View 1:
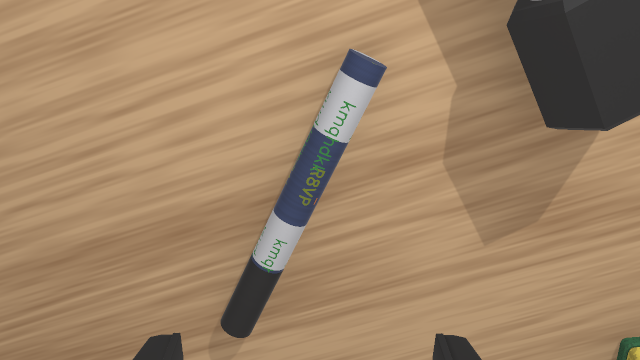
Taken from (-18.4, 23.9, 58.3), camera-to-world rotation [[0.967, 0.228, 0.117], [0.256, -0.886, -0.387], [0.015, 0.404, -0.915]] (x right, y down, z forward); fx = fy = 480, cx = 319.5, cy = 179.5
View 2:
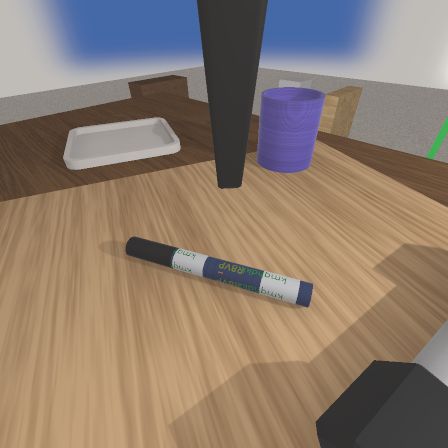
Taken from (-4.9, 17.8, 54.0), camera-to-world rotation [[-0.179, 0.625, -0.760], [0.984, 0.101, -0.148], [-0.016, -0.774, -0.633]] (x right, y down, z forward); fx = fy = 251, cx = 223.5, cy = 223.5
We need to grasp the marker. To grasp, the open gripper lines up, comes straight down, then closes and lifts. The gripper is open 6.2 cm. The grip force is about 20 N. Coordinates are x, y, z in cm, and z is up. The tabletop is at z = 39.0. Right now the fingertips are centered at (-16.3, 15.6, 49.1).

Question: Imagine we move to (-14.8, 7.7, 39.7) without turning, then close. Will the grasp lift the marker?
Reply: No
